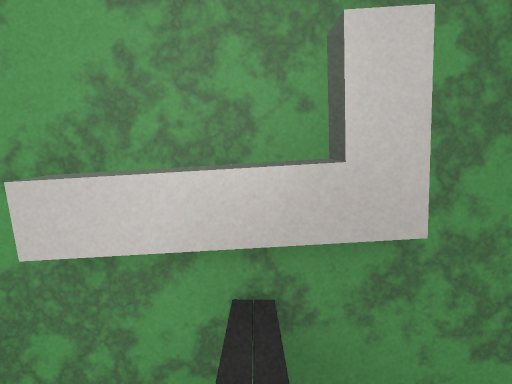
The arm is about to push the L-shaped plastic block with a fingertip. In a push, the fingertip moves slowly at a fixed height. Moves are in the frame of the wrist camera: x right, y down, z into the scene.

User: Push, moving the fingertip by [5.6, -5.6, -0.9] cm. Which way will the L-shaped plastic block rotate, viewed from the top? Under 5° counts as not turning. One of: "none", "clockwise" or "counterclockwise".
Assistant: counterclockwise
